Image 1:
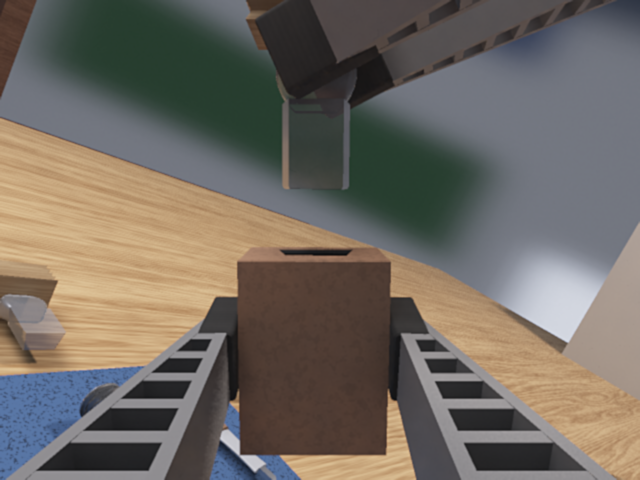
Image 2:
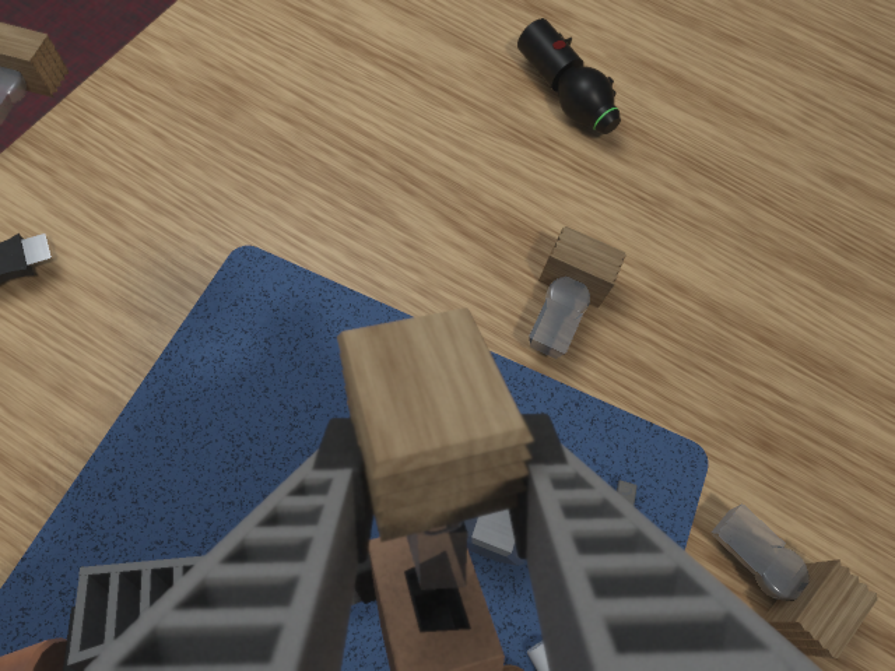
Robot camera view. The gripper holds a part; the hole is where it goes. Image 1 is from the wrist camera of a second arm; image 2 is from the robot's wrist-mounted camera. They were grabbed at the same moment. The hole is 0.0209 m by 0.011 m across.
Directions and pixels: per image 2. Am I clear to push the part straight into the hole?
Yes. It's lined up and straight, so guide it straight in.

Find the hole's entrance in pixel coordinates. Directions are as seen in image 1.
(315, 252)

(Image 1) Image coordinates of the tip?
(315, 189)

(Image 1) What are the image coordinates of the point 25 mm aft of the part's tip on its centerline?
(316, 101)

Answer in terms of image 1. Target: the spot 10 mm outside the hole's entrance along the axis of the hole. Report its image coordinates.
(316, 219)

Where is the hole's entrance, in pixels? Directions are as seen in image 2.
(435, 594)

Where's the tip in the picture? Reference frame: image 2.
(433, 557)

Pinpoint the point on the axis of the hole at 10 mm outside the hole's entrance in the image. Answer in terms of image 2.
(434, 575)

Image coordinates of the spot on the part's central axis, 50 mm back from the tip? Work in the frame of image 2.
(428, 427)

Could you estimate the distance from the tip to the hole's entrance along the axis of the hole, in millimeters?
19 mm

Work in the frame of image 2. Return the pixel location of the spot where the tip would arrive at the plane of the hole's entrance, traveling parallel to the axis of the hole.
(434, 593)

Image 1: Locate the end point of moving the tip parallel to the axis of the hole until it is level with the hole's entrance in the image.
(315, 252)

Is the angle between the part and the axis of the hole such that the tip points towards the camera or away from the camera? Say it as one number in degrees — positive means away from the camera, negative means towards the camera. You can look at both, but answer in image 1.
0
